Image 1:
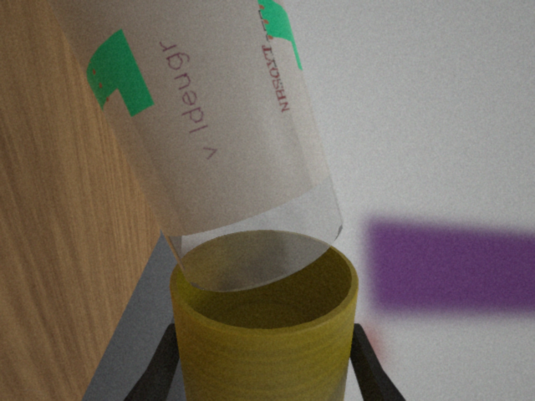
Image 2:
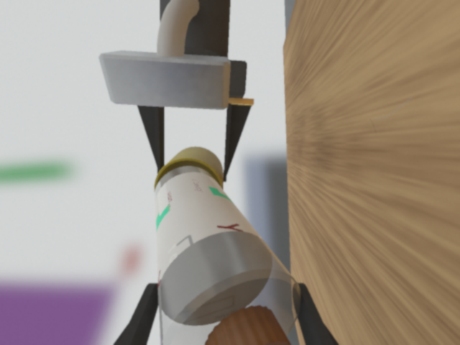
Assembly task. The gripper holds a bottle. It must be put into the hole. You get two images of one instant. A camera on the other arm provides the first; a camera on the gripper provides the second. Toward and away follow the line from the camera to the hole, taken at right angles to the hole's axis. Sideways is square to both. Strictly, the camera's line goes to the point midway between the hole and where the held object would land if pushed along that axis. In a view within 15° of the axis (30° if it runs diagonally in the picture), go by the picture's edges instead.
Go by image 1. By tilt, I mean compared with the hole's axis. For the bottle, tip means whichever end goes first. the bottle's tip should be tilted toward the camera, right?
no

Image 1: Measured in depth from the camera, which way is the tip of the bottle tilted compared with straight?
Toward the camera

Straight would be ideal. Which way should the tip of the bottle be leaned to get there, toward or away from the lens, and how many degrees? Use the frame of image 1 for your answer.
Away from the lens, 2°

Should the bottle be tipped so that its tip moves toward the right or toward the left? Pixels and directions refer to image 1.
Its tip should move toward the left.

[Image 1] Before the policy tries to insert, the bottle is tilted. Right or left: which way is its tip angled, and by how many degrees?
Right, 19 degrees
